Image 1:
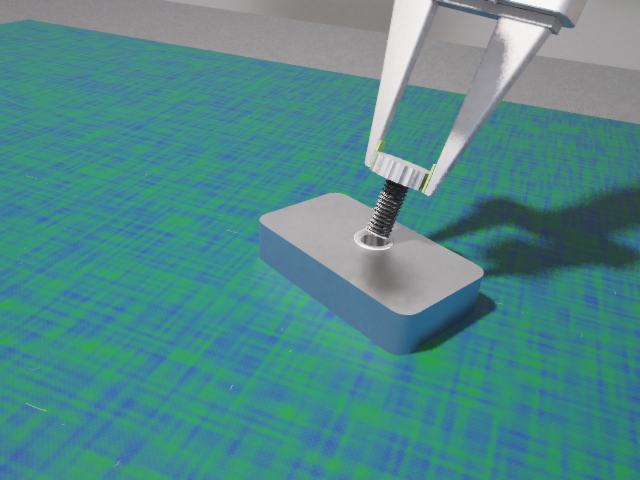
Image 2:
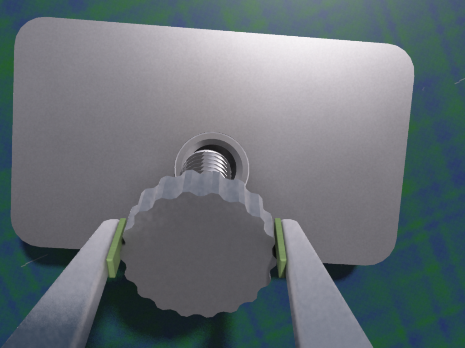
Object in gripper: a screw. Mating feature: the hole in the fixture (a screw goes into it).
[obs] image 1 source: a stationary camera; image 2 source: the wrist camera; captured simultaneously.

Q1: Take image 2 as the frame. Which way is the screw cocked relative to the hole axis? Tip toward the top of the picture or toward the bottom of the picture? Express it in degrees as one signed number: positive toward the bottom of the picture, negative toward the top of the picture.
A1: -22
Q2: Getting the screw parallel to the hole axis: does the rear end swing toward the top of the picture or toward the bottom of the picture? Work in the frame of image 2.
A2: up
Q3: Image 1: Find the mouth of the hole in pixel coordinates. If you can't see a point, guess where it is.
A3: x=374, y=238
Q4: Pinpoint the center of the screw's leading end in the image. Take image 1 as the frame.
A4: x=377, y=233
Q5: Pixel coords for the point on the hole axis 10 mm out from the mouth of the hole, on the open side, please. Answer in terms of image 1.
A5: x=376, y=223
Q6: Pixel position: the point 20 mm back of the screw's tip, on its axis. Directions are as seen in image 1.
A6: x=389, y=203
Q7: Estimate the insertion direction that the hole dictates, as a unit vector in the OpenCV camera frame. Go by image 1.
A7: [-0.07, 0.86, 0.50]
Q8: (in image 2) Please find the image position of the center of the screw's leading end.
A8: x=206, y=170
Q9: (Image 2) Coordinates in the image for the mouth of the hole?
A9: x=212, y=169
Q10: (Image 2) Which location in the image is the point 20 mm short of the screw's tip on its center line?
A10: x=203, y=203
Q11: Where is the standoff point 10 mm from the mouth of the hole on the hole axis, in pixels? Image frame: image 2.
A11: x=212, y=173
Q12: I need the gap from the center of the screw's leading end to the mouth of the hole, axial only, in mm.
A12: 3.8 mm
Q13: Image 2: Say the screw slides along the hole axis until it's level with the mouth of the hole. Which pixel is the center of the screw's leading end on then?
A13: x=206, y=169
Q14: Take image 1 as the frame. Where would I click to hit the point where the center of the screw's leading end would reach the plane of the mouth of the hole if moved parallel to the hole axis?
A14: x=376, y=239
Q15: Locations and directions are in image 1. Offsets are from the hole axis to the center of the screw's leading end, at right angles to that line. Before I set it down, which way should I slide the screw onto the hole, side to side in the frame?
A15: Left
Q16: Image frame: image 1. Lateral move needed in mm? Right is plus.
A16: -1.3 mm
